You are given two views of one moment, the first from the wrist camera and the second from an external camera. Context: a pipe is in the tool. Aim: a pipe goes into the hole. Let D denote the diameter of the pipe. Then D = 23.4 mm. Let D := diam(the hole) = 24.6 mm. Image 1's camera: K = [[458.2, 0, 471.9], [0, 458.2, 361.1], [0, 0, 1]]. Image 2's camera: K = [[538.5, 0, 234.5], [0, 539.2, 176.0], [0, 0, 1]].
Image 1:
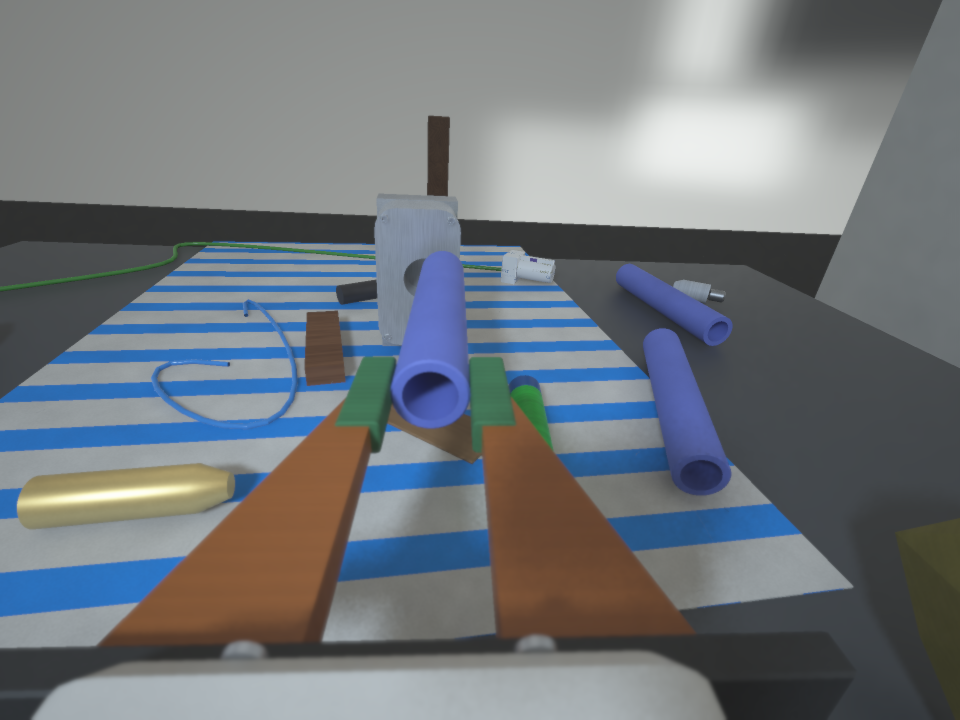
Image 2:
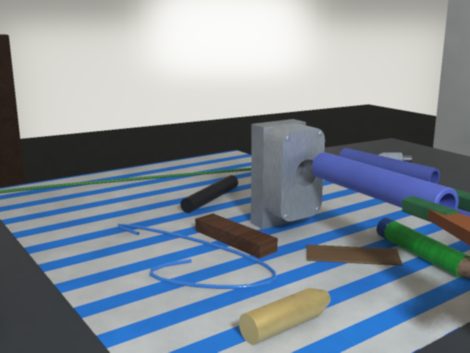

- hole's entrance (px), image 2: [306, 172]
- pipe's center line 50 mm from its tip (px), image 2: [360, 177]
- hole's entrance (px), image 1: [424, 279]
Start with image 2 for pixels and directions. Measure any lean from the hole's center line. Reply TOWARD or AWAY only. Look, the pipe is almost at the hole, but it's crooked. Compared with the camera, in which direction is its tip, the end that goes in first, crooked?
AWAY
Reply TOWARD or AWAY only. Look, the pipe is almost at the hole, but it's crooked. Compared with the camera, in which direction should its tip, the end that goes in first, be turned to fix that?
TOWARD
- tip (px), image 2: [322, 165]
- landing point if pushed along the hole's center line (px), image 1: [441, 266]
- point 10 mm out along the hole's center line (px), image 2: [313, 175]
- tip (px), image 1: [442, 272]
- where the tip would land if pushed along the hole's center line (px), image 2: [315, 163]
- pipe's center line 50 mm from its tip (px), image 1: [439, 301]
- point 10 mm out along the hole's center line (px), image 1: [425, 284]
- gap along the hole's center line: 10 mm
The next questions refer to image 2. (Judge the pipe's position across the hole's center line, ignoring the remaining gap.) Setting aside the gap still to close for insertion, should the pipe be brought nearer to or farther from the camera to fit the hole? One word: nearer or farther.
nearer
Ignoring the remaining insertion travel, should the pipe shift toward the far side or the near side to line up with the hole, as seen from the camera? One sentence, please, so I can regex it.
It should shift toward the near side.
